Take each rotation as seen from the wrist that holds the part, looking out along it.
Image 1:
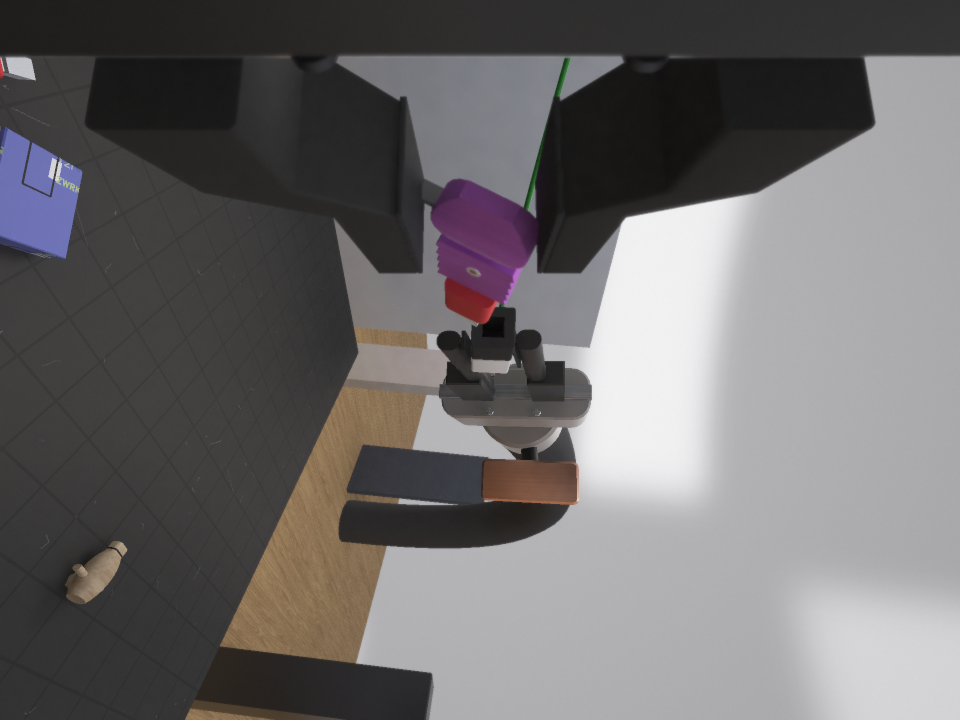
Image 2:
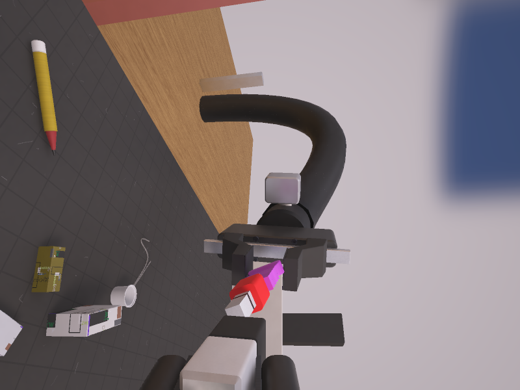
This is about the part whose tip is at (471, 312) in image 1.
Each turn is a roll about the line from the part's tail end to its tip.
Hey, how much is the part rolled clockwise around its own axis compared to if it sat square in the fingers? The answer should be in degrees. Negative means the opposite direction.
26
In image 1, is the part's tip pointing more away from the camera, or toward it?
away
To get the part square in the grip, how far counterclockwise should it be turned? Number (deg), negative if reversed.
26
